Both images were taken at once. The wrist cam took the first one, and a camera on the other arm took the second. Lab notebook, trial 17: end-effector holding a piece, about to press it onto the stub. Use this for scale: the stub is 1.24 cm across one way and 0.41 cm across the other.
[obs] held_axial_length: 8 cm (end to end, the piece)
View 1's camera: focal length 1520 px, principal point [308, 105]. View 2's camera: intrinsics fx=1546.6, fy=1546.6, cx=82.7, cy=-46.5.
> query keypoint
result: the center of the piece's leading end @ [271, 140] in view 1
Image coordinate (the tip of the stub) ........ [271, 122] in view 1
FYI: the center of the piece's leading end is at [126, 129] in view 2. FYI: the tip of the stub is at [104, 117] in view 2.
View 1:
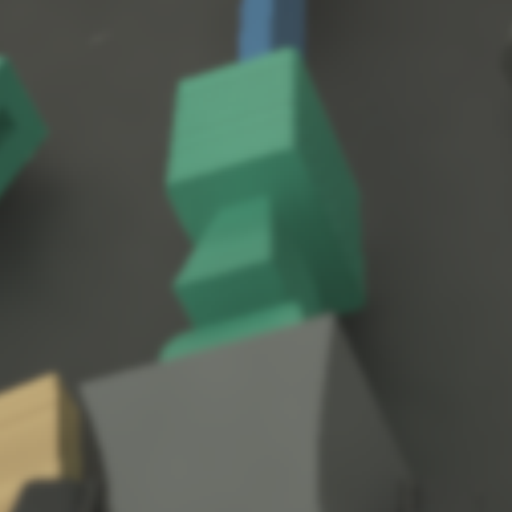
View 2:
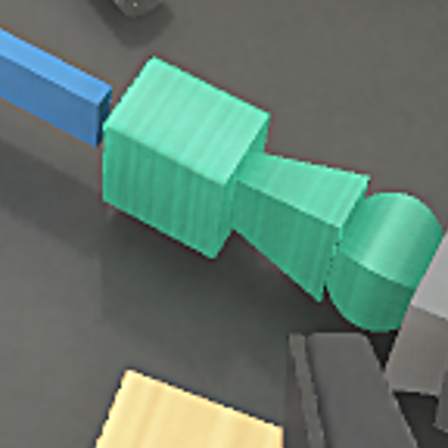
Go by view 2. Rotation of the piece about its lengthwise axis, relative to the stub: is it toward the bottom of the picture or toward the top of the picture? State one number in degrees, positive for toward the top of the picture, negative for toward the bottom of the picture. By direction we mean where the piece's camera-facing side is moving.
0

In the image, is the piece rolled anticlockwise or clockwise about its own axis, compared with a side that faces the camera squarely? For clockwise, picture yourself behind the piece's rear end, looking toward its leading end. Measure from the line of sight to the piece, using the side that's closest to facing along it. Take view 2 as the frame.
Clockwise

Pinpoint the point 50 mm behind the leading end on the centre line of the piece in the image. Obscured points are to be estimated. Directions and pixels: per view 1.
[262, 450]

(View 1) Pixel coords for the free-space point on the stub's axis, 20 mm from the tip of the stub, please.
[267, 223]

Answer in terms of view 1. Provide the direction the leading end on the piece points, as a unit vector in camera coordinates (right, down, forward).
[-0.01, -0.55, 0.84]

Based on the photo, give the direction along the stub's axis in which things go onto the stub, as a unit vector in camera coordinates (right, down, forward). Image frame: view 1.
[0.00, -0.55, 0.83]

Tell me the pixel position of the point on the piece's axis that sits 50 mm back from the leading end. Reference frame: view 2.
[420, 280]

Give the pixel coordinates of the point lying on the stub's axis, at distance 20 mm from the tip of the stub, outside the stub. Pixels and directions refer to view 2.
[215, 176]

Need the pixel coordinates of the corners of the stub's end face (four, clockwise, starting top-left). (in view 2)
[111, 86], [109, 129], [96, 148], [98, 105]

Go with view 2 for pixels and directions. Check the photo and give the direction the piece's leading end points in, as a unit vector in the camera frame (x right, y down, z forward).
[-0.85, -0.41, 0.32]

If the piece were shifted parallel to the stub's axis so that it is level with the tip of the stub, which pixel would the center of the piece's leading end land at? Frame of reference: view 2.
[104, 117]

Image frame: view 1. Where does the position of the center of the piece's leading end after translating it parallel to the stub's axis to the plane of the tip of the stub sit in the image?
[271, 121]
